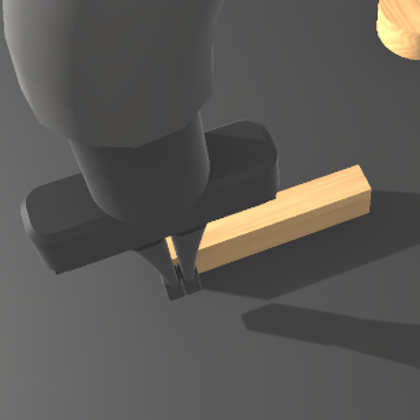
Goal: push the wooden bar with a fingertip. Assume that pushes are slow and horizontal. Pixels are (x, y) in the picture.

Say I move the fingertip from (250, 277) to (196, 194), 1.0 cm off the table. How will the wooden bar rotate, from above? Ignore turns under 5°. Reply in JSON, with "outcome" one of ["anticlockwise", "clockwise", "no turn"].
{"outcome": "clockwise"}
